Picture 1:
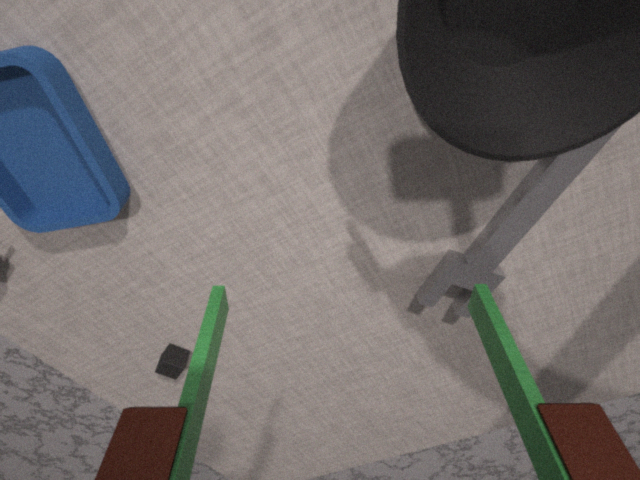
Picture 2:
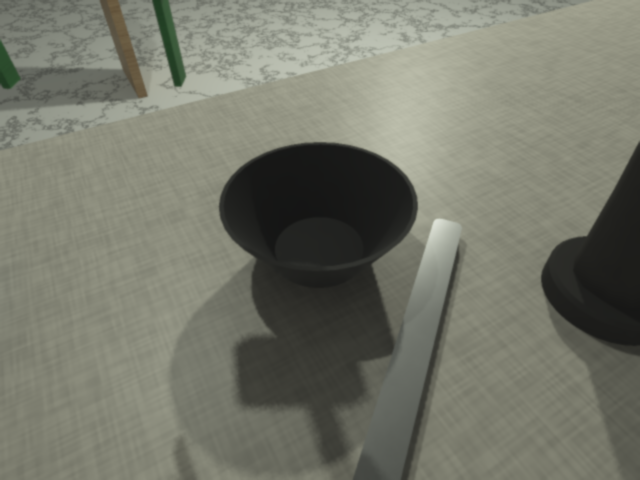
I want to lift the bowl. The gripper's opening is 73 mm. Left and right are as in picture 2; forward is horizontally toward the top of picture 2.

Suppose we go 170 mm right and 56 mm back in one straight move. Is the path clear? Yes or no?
Yes
